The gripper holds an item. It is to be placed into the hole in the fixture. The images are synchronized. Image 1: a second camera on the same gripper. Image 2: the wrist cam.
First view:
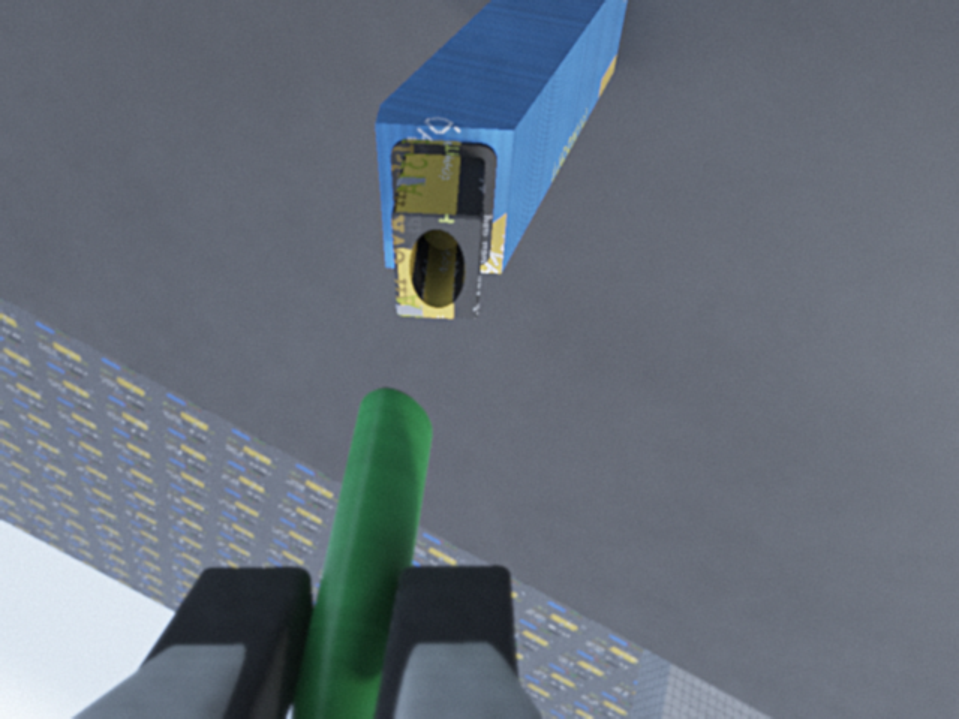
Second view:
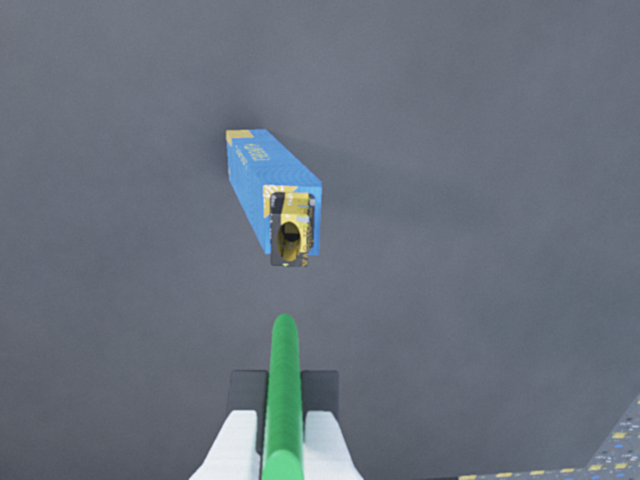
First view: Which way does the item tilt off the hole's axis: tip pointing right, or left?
right
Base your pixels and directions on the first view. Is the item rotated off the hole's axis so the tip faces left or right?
right
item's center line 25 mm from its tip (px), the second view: [284, 385]
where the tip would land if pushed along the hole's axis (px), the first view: [426, 207]
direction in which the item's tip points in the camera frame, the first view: [0.10, -0.84, 0.54]
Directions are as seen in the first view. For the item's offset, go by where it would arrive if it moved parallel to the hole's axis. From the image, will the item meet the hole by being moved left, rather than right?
No
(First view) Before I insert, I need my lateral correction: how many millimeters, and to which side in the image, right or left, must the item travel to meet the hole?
2.8 mm, right
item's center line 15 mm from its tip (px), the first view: [370, 564]
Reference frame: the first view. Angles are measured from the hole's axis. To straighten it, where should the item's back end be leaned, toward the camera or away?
It should be leaned toward the camera.
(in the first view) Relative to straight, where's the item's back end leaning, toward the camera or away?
It's leaning away from the camera.
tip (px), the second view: [285, 335]
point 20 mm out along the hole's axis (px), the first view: [427, 362]
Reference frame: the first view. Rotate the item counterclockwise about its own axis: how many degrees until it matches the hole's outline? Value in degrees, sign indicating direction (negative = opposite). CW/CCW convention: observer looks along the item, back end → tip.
-3
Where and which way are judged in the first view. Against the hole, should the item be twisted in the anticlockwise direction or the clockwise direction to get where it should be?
clockwise
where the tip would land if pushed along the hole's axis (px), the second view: [293, 269]
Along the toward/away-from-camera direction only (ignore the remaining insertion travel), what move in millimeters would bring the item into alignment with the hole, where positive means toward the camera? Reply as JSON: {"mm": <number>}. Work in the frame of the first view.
{"mm": -11.6}
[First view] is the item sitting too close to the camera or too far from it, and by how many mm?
too close to the camera, 11.6 mm
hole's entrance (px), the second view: [289, 241]
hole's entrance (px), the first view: [437, 271]
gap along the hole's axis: 39.4 mm
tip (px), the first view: [397, 421]
